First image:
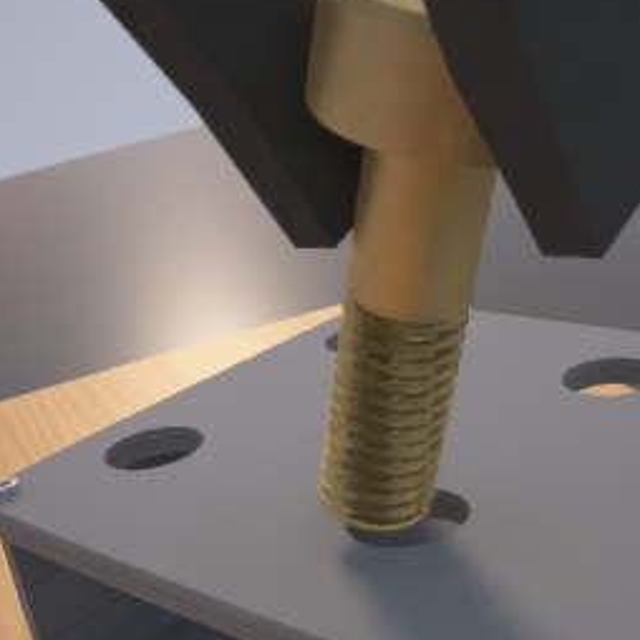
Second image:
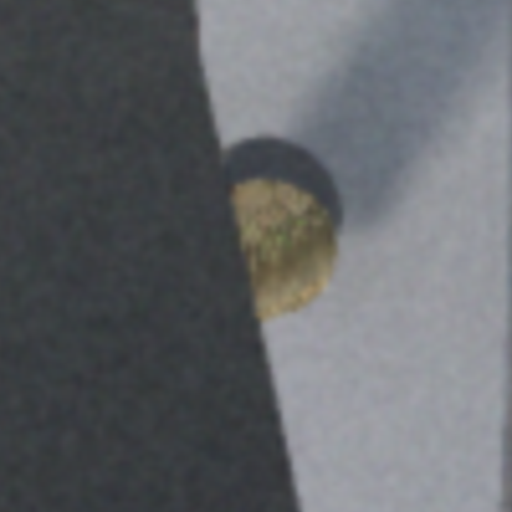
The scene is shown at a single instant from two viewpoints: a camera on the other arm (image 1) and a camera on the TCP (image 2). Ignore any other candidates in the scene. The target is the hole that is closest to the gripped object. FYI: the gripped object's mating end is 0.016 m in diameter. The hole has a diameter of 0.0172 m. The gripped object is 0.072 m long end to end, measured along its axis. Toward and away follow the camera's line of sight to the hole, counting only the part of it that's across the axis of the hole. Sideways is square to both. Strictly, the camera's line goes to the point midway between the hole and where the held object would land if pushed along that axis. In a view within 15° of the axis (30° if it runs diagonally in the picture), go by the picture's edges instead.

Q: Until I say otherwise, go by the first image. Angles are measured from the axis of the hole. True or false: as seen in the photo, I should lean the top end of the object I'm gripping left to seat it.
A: True
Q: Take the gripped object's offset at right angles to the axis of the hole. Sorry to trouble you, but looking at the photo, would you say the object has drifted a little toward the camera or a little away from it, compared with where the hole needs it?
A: away
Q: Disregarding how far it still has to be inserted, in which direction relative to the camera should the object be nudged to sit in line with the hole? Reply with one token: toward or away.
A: toward
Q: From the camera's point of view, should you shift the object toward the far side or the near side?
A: The near side
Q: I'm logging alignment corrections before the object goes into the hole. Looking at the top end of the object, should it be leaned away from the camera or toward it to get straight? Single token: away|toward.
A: away
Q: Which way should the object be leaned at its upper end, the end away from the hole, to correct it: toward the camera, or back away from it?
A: Back away from it
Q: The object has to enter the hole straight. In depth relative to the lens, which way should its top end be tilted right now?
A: Away from the lens
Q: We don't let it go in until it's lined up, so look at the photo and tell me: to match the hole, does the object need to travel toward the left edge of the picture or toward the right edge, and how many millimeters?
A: Toward the right edge, 4 mm
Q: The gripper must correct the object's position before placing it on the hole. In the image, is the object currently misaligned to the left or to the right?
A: To the left
